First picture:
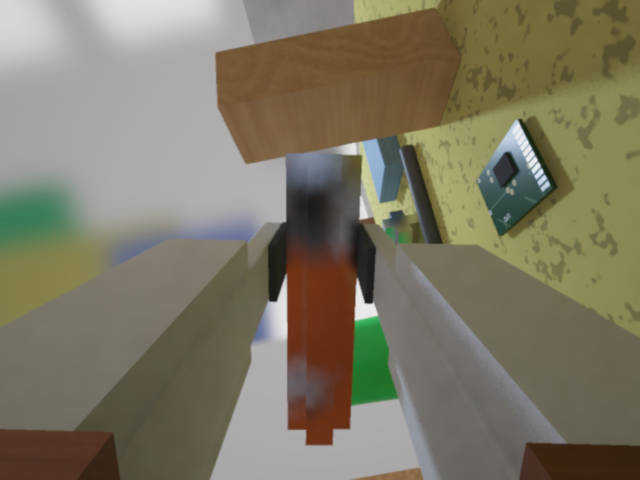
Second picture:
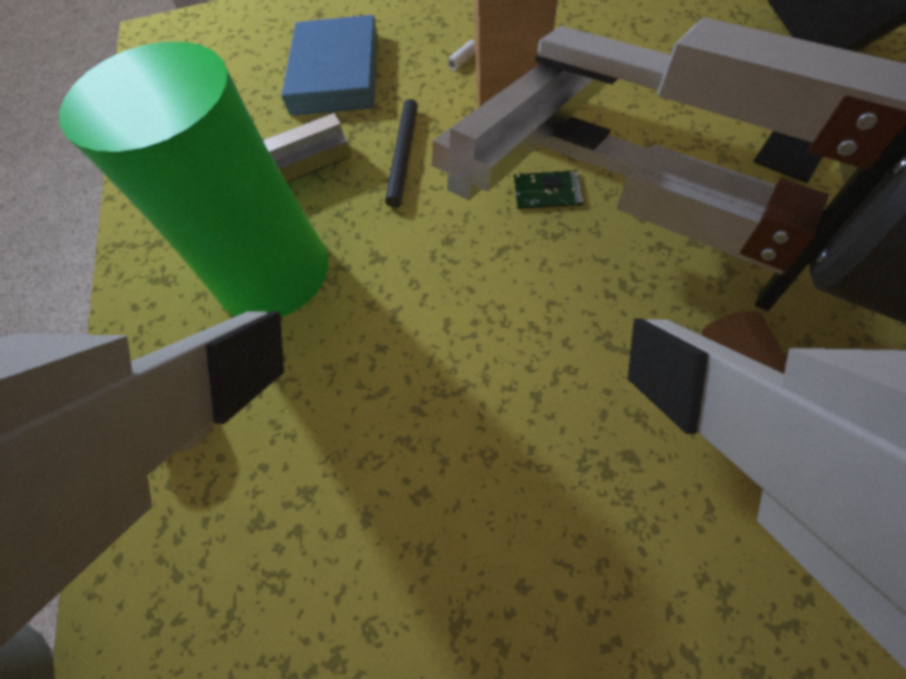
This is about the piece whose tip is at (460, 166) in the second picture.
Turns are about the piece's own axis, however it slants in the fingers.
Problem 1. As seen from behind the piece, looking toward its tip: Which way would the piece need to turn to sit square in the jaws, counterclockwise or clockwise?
Clockwise

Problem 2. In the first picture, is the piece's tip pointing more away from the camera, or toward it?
Away

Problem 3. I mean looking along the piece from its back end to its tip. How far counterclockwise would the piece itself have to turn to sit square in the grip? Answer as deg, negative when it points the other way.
-2

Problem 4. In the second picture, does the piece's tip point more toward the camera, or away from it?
Toward

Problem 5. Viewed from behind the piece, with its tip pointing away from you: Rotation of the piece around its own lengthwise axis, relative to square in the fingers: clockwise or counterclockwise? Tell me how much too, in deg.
2° counterclockwise
